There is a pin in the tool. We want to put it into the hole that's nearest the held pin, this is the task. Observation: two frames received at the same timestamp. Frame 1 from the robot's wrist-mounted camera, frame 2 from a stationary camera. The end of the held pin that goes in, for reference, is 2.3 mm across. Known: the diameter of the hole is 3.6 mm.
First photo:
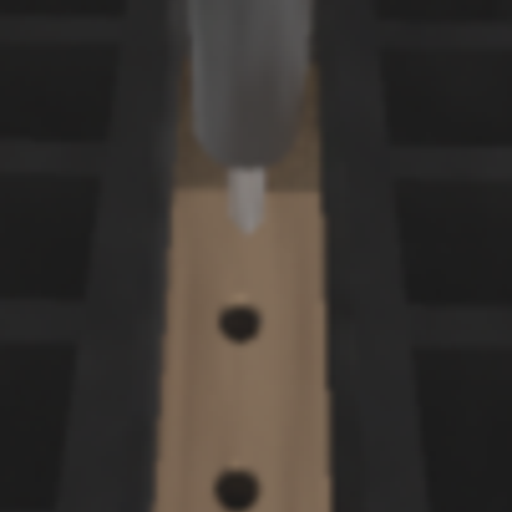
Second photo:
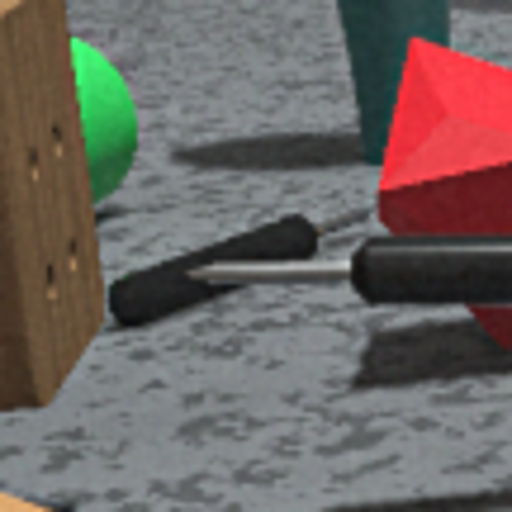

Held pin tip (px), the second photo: (183, 274)
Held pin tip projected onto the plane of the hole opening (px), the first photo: (242, 277)
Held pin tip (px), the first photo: (246, 233)
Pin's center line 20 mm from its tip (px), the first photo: (248, 114)
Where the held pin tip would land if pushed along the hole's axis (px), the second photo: (77, 284)
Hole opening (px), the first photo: (240, 320)

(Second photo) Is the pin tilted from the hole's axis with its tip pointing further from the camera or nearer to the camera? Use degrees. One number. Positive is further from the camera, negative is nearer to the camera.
-2.5

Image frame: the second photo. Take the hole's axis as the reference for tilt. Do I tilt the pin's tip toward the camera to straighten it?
No.
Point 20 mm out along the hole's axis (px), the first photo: (247, 241)

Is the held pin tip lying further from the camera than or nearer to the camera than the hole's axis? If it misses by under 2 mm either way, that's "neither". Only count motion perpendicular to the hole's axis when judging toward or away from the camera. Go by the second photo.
neither
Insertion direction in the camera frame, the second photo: [-1.00, 0.09, 0.00]
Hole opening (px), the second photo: (73, 253)
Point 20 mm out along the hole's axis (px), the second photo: (264, 235)

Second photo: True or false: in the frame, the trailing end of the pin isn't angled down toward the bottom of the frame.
False

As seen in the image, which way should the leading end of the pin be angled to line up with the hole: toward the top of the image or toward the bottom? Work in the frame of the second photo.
bottom
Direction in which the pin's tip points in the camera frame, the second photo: [-1.00, 0.02, -0.04]
